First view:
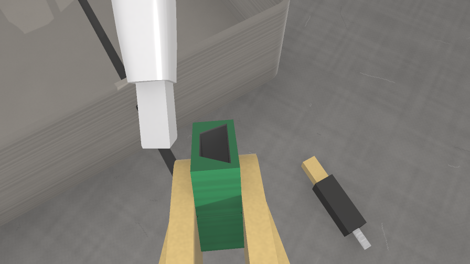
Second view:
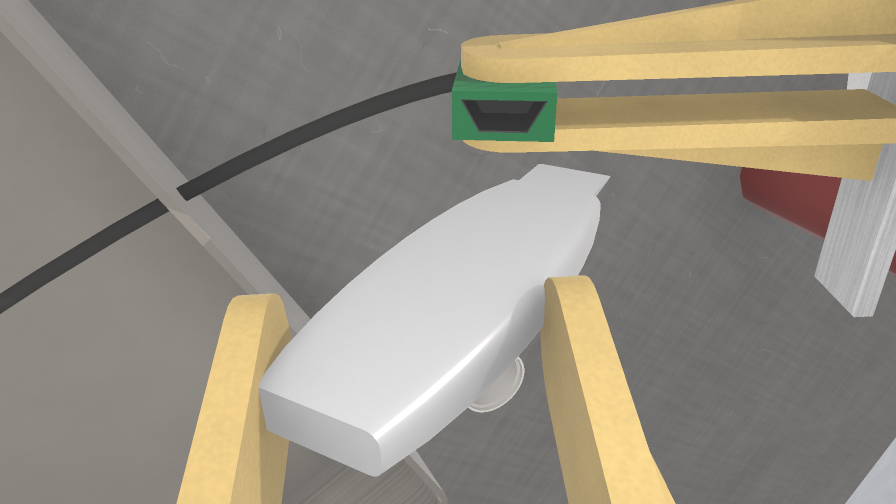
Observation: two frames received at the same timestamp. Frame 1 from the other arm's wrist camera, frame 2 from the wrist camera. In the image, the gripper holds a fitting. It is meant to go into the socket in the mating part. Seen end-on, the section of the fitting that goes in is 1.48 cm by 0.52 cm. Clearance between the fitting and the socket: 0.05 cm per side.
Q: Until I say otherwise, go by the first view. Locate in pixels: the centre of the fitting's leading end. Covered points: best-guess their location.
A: x=160, y=144
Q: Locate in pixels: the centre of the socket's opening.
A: x=214, y=142
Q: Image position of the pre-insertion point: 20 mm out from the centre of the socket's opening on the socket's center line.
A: x=206, y=60
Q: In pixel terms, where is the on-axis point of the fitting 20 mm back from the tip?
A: x=150, y=34
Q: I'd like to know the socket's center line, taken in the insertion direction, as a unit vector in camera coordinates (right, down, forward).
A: [0.05, 0.86, 0.51]
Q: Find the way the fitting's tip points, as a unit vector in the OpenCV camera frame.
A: [0.07, 0.99, 0.10]
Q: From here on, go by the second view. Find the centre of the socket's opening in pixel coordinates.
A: x=503, y=116
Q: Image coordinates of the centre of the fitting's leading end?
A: x=574, y=181
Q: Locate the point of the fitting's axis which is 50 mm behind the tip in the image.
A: x=446, y=304
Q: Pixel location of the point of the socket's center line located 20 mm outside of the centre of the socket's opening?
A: x=500, y=153
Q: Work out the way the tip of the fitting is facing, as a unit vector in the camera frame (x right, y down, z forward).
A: [0.50, -0.43, 0.75]
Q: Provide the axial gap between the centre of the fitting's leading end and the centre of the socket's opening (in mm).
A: 9.7 mm
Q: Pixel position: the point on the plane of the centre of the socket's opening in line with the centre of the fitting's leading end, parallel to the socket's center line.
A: x=571, y=162
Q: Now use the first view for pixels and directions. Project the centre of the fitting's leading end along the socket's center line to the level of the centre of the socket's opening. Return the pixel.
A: x=167, y=185
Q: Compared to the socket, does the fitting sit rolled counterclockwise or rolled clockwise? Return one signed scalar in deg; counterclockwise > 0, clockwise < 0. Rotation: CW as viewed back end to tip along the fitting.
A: +1
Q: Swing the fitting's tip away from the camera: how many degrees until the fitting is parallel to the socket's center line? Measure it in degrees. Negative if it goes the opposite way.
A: +25
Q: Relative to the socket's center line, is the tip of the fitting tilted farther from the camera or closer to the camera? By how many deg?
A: closer, 25°
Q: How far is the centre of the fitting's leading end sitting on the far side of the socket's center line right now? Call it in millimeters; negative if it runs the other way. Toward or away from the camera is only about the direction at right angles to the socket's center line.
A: -13.3
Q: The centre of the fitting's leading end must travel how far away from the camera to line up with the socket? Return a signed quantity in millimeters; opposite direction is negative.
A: +13.3
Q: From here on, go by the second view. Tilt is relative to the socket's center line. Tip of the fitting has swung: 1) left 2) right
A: 2
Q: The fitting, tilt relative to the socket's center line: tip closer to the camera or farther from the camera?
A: farther
